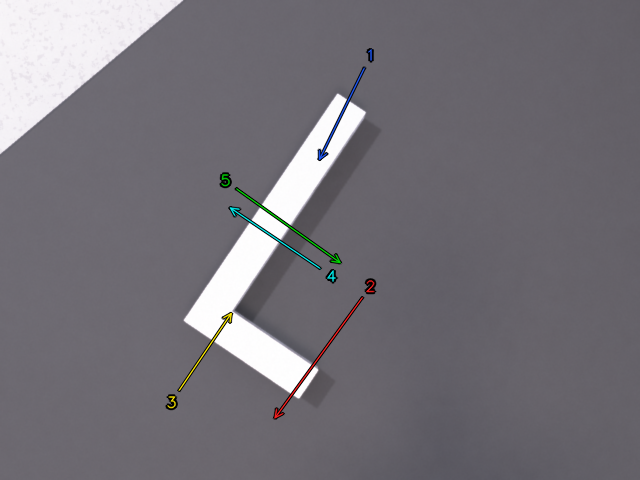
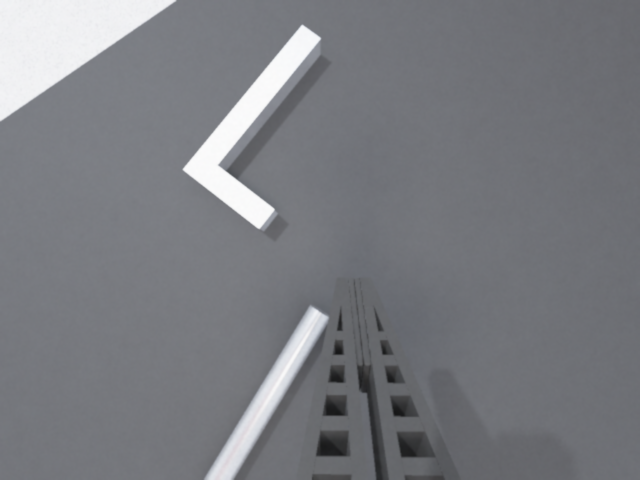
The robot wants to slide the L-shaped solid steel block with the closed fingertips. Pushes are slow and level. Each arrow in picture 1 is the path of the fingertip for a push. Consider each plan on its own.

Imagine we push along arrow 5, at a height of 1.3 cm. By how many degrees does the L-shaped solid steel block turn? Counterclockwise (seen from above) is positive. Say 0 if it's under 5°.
-42

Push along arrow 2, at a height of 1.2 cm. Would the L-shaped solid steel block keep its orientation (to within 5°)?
No.
